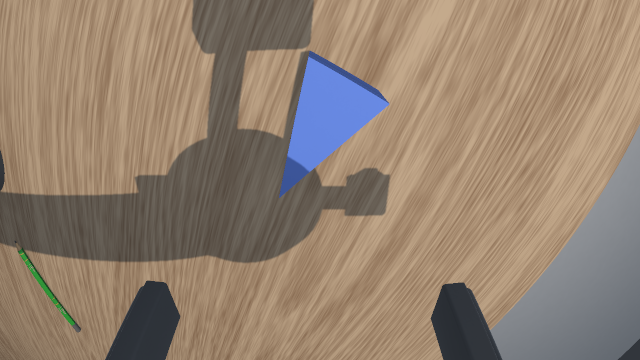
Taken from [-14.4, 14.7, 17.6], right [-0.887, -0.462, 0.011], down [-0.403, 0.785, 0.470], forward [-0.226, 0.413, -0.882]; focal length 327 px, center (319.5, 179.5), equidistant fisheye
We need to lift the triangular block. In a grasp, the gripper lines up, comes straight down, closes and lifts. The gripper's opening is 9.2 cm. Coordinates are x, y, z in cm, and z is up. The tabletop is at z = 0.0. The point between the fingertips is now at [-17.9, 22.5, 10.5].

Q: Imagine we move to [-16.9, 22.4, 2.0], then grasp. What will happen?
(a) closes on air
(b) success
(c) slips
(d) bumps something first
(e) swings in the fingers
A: b

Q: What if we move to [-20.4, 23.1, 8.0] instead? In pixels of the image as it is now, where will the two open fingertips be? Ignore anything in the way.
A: [243, 286] and [452, 281]

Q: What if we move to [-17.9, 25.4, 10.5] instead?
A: [163, 337] and [388, 345]

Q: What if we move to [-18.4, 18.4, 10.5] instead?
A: [219, 224] and [525, 218]

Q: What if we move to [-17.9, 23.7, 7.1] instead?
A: [192, 260] and [398, 262]
